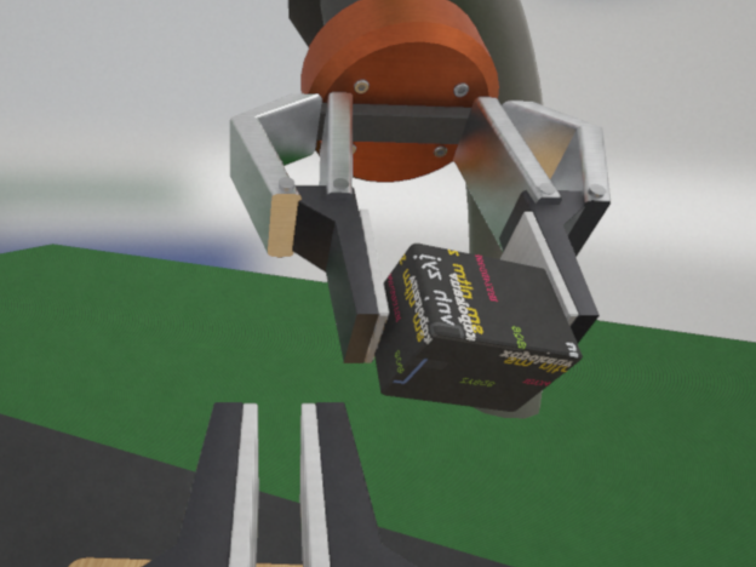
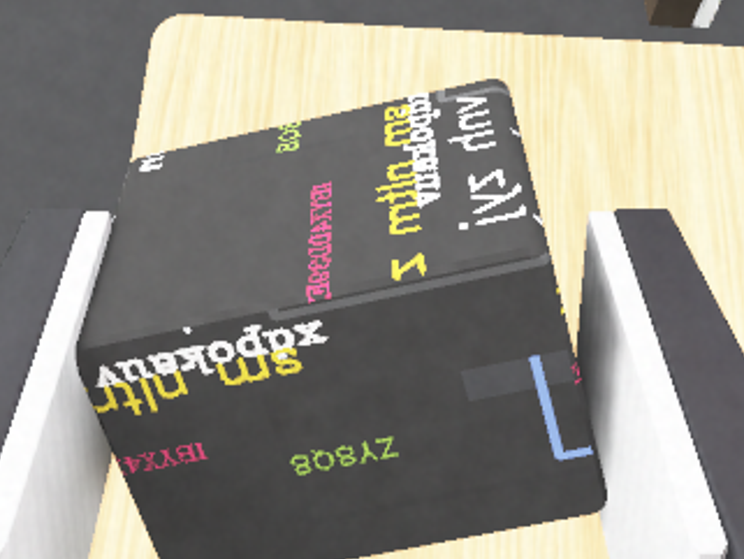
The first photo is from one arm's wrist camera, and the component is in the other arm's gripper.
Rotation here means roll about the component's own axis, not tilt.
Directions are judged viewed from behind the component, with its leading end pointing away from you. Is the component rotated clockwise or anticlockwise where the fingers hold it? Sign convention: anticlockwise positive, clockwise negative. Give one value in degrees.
14
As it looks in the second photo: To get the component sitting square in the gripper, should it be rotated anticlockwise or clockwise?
Clockwise
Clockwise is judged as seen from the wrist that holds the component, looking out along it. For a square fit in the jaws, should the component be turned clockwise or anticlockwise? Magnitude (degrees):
14° clockwise
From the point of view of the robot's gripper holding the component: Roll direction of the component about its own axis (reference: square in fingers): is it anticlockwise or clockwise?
Anticlockwise
